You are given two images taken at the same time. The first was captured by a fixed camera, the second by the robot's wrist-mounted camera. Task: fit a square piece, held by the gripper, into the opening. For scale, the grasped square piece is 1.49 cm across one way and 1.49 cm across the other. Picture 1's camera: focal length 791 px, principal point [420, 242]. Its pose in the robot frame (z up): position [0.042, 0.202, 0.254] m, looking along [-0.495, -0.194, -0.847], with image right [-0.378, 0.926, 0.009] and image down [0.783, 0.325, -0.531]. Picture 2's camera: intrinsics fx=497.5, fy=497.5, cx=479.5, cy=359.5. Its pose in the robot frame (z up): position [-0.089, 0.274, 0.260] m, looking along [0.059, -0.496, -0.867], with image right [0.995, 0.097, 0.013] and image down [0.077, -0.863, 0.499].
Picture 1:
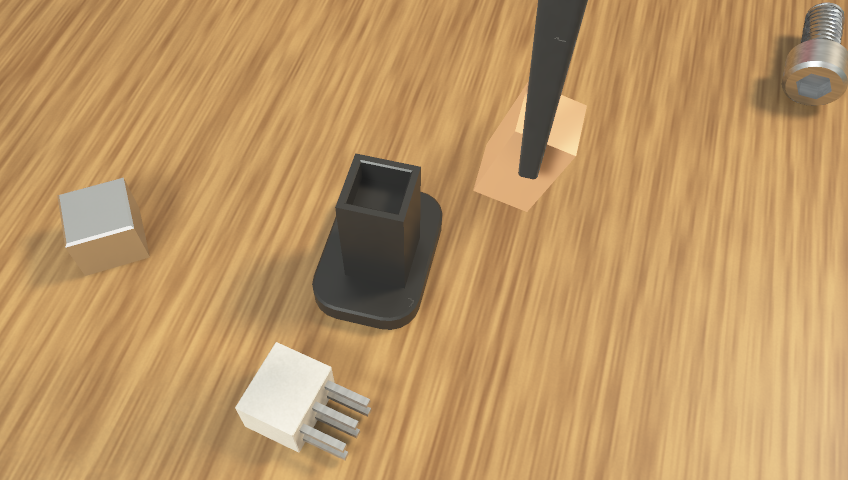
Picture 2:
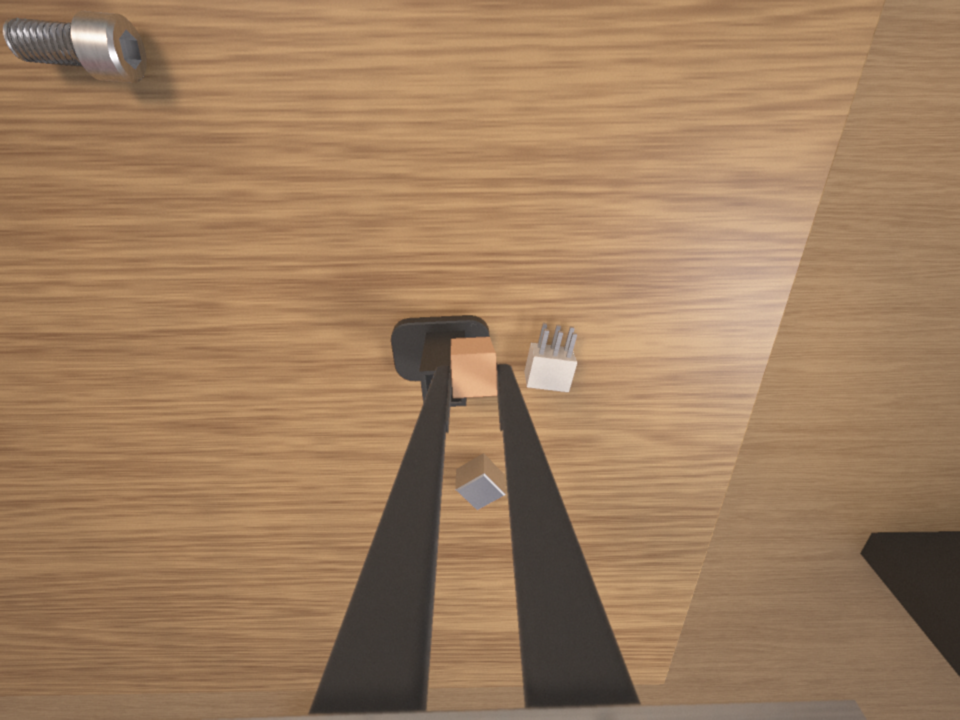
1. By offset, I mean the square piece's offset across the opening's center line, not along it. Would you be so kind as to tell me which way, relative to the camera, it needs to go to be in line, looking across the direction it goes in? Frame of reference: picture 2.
Away from the camera
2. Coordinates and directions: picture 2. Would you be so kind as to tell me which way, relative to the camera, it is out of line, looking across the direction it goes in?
Toward the camera
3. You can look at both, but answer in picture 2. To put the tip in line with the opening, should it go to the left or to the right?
left
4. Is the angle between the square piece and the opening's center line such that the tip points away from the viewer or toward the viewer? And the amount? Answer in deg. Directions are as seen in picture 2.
away, 16.7°
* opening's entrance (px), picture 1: [378, 186]
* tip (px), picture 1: [506, 177]
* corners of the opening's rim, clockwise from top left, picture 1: [360, 161], [410, 171], [397, 213], [345, 202]
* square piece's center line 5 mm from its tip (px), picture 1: [513, 168]
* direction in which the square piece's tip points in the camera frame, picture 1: [-0.27, 0.41, 0.87]
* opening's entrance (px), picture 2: [443, 389]
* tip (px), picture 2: [471, 356]
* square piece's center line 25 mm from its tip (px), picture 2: [473, 373]
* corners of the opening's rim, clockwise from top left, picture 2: [425, 375], [458, 374], [461, 402], [428, 403]
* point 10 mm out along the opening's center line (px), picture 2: [442, 400]
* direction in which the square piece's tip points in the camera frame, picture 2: [-0.05, -0.23, 0.97]
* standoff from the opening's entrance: 39.3 mm
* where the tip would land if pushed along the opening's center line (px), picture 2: [471, 314]
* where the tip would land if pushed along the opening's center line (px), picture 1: [493, 256]
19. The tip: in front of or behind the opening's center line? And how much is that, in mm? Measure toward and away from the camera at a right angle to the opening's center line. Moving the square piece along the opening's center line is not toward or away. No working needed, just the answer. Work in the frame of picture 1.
in front, 24.1 mm
